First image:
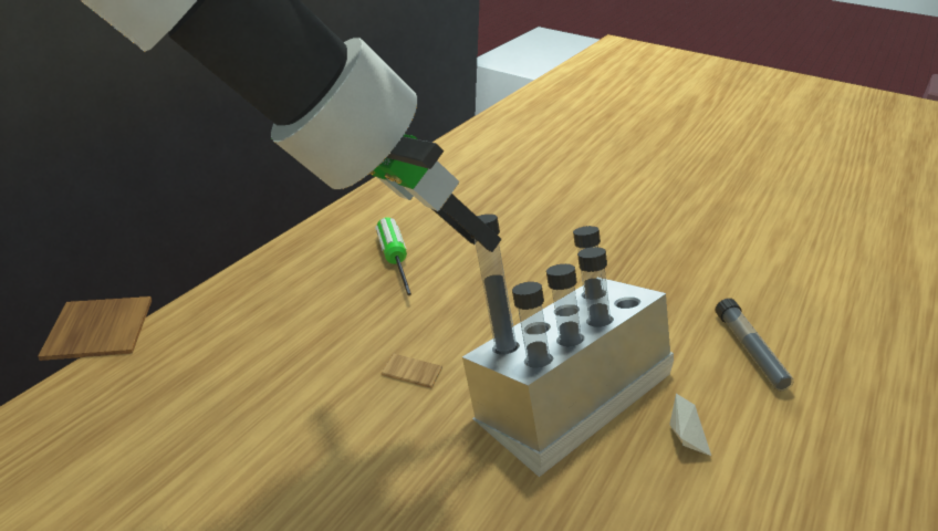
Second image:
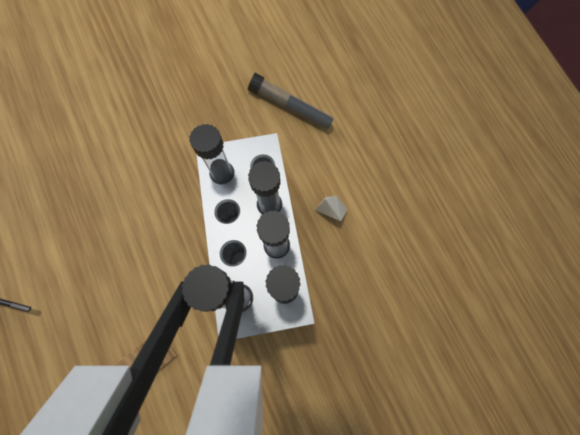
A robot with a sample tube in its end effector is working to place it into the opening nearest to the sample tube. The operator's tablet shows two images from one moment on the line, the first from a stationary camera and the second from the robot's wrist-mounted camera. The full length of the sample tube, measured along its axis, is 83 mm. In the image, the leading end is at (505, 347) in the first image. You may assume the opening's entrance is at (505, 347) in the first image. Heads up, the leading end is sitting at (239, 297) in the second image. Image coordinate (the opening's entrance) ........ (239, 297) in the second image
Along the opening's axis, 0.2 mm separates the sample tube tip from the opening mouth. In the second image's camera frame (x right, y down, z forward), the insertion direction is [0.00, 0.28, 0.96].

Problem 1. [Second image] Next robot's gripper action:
It's lined up and straight, so push it straight in.
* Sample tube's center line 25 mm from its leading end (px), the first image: (499, 310)
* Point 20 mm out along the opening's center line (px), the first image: (500, 318)
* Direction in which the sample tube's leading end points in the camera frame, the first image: [0.18, 0.91, 0.36]
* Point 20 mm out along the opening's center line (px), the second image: (233, 296)
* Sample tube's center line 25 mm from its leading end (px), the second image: (232, 295)
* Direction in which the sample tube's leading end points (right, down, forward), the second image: [0.00, 0.28, 0.96]
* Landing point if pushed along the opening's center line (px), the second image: (239, 297)
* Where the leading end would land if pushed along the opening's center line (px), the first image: (505, 347)
